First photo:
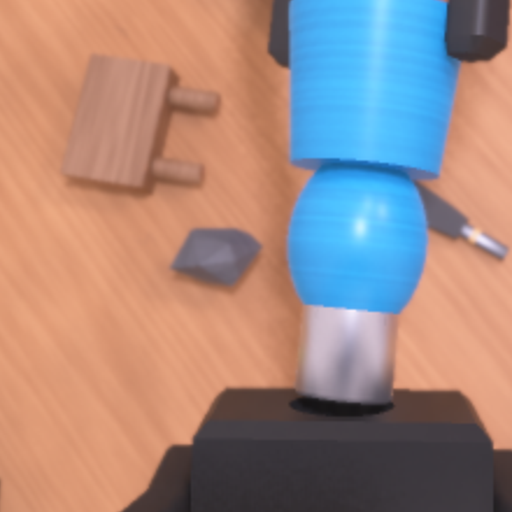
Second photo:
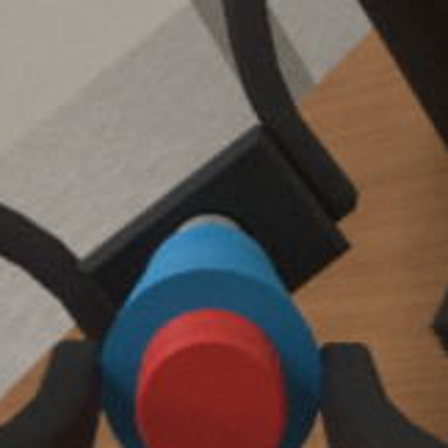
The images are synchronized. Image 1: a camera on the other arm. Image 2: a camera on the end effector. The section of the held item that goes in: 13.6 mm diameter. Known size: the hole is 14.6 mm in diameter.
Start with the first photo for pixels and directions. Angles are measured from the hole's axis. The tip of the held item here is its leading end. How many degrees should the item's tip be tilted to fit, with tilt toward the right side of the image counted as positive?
5°
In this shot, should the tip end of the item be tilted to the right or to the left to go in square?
It should be tilted to the right.
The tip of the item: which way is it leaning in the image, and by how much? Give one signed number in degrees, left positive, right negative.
5°
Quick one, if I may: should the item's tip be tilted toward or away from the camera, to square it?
Away
